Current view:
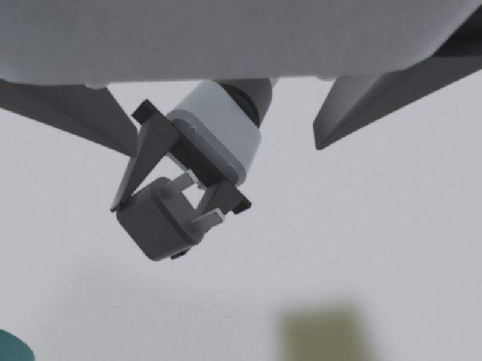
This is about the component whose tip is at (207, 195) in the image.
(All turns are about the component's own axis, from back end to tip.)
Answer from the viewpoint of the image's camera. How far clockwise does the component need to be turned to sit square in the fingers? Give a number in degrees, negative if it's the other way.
-12
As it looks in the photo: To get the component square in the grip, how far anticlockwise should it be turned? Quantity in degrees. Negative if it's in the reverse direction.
12
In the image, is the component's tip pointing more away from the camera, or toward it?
toward
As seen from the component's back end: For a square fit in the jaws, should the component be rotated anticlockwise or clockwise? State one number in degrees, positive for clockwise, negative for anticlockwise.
12
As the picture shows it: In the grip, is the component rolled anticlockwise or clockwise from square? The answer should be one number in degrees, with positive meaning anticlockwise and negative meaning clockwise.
-12
